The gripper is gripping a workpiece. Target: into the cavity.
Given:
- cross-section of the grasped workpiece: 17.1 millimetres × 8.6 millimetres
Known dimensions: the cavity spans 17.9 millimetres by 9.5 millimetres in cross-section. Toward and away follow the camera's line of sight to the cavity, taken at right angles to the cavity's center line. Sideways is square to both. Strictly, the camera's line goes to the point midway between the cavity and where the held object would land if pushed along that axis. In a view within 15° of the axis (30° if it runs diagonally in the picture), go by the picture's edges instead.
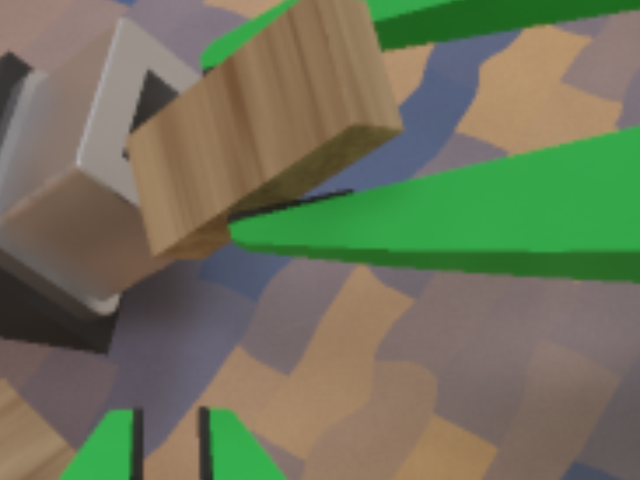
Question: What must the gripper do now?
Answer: Tilt the workpiece's back end 3 degrees down in the image and 4 degrees farther from the camera, pivoting on its leading end. Turn it 31 degrees clockwise, as seen from its back end. Move the workpiece 8 mm up in the image and 15 mm farther from the camera. Then guide it straight in.
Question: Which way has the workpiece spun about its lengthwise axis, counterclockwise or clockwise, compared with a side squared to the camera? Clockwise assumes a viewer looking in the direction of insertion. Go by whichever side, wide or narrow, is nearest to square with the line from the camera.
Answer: Clockwise
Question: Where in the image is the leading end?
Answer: [163, 200]
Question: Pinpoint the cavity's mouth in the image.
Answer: [159, 129]
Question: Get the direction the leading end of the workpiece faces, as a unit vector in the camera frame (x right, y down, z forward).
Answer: [-0.59, 0.35, 0.73]
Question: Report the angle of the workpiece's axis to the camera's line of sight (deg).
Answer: 45 degrees
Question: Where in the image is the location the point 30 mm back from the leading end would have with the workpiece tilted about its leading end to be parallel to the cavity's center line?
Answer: [325, 98]
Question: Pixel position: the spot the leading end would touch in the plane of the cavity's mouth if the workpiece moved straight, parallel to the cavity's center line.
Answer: [132, 219]
